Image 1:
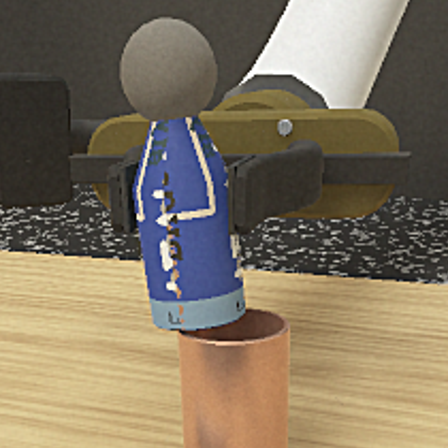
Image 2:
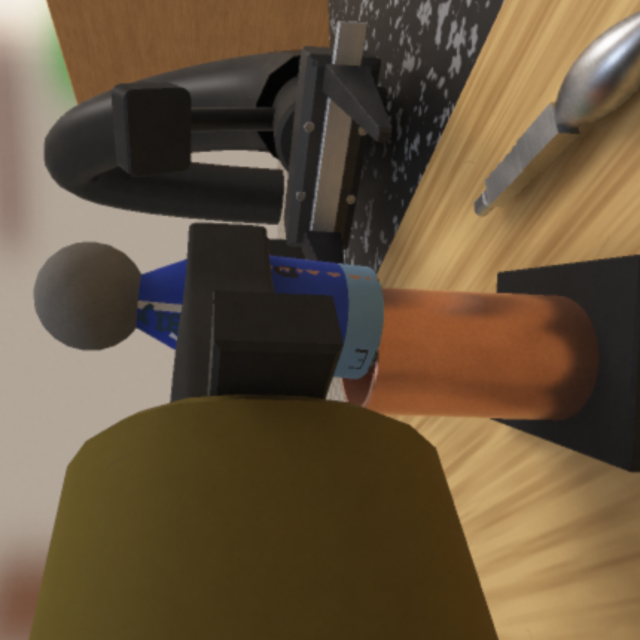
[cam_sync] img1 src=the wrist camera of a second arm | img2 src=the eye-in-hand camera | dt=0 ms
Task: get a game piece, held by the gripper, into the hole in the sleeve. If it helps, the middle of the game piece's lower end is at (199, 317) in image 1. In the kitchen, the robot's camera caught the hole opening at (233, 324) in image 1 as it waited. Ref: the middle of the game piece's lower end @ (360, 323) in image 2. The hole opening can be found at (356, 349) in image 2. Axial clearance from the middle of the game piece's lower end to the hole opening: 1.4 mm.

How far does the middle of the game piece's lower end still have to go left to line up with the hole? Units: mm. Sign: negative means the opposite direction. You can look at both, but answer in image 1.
-10
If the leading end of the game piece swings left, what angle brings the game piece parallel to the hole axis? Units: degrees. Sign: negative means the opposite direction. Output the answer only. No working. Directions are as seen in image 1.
5
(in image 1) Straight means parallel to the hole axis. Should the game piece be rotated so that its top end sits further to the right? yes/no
yes
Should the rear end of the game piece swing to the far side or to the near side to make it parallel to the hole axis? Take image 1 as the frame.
near side
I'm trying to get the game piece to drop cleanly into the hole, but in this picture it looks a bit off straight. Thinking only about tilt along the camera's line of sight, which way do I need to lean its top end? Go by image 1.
Toward the camera
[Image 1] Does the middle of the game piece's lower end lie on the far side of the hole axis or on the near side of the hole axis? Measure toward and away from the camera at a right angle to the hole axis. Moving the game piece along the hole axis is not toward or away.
far side
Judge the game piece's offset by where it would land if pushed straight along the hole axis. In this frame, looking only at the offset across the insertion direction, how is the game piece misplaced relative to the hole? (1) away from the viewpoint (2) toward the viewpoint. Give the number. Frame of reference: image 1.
1
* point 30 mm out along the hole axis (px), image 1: (231, 213)
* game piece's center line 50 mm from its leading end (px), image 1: (175, 126)
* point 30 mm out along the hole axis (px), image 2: (236, 345)
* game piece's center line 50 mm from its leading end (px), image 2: (146, 302)
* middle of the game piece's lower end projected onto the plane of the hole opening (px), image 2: (366, 323)
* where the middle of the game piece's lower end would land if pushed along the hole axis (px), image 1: (199, 322)
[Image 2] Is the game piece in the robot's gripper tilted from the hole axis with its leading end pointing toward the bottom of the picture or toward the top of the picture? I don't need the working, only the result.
down
